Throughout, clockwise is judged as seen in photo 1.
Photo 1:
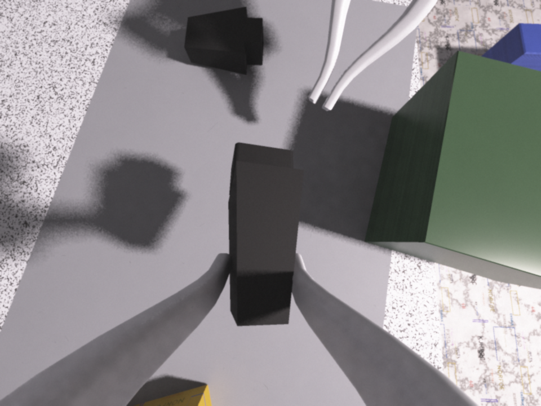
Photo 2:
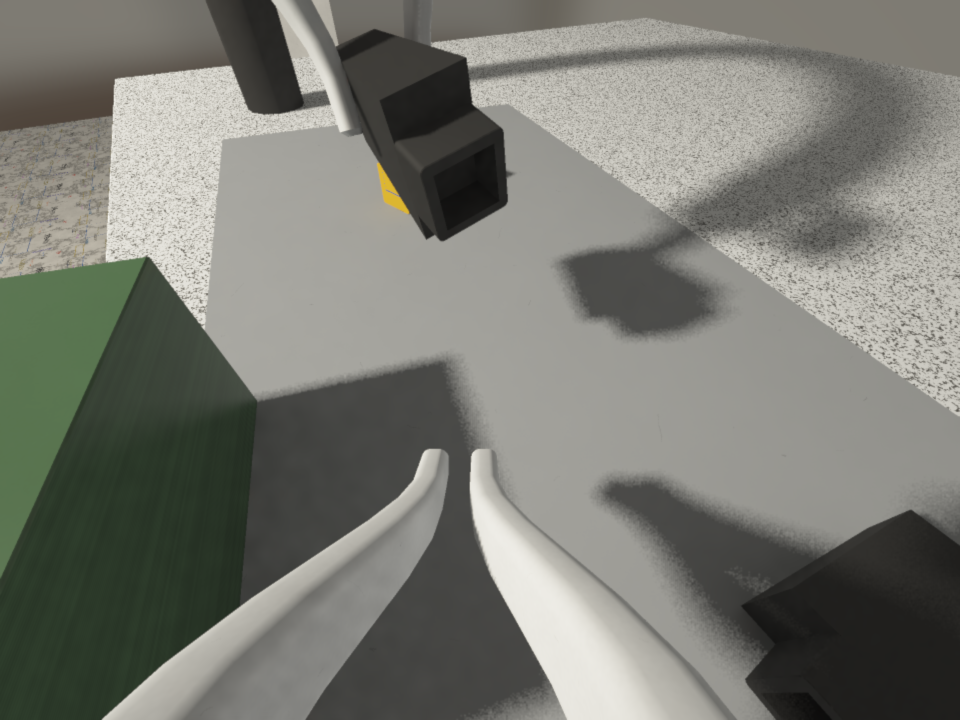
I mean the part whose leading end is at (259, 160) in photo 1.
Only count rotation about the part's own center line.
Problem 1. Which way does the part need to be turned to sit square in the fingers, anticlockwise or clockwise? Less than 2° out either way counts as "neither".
Anticlockwise
